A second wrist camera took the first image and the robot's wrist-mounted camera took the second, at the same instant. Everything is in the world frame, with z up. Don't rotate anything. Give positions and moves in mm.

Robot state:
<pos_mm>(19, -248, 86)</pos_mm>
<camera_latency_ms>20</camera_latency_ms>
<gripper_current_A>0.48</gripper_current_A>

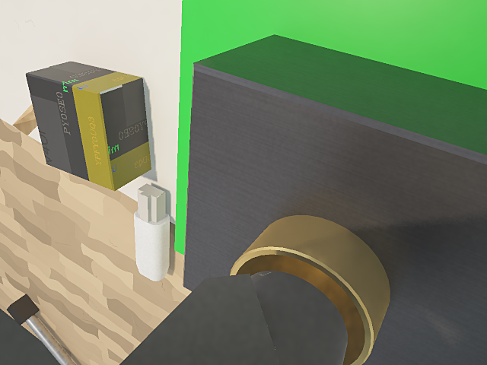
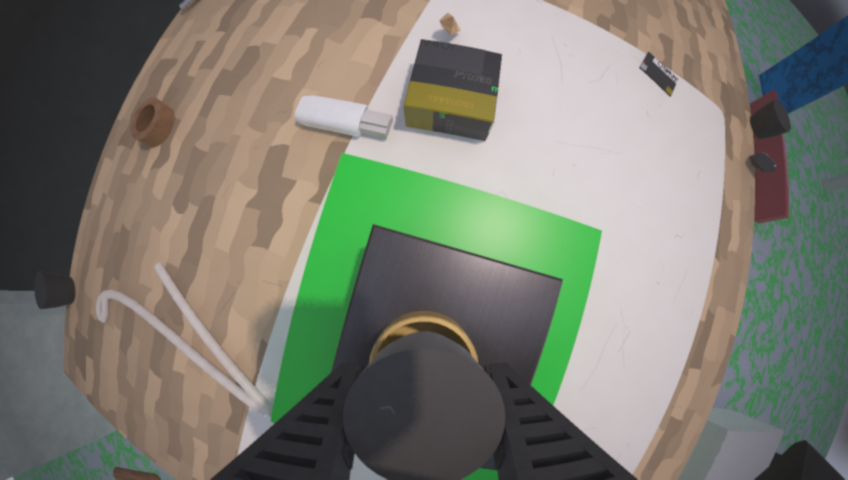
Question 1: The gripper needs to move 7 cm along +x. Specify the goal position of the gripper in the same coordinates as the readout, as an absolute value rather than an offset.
(89, -248, 86)
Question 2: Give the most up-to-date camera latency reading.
20 ms
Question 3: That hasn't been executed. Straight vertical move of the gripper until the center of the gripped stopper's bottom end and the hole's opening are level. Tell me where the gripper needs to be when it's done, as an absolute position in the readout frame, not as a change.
(19, -248, 84)
